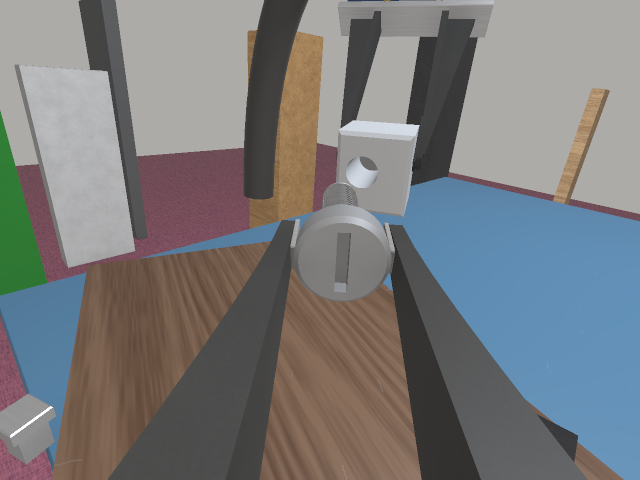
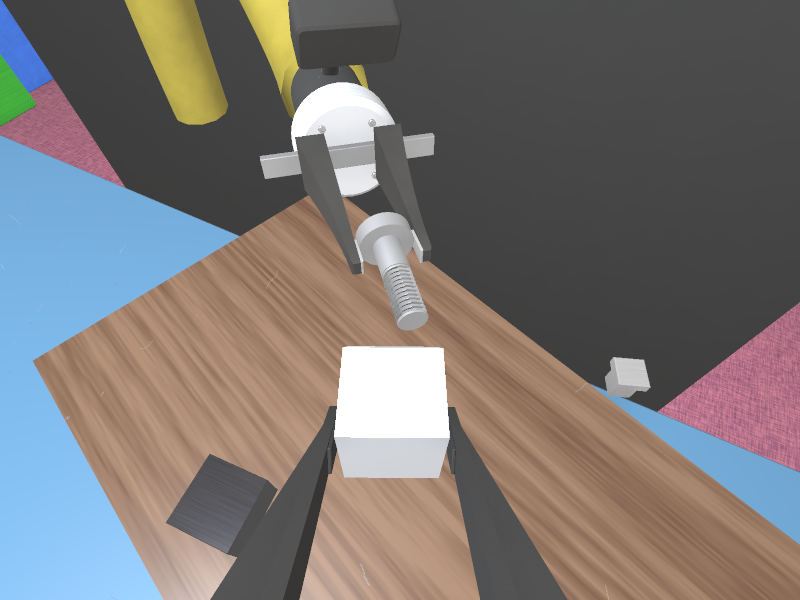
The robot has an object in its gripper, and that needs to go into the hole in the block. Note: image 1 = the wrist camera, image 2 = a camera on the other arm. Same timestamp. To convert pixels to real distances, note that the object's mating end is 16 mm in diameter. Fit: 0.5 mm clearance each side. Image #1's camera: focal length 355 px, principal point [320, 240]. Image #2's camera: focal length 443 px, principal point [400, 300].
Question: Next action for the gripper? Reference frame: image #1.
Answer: Tilt the object's tail end 15 deg left, pivoting on its leading end. Move the object 4.3 mm right and 4.5 mm up in the image. Then push it straight in.
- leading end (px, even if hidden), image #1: [339, 197]
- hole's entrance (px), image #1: [361, 172]
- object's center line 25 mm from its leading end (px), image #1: [340, 218]
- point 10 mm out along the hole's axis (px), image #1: [357, 177]
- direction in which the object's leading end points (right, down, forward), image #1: [0.04, -0.43, 0.90]
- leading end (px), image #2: [413, 321]
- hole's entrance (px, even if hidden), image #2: [405, 370]
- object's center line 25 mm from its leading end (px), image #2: [399, 281]
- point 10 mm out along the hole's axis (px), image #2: [404, 350]
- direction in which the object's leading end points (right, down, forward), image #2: [0.26, 0.77, -0.58]
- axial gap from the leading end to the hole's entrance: 28.9 mm
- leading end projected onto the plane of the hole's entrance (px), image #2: [414, 375]
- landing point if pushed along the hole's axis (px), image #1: [353, 180]
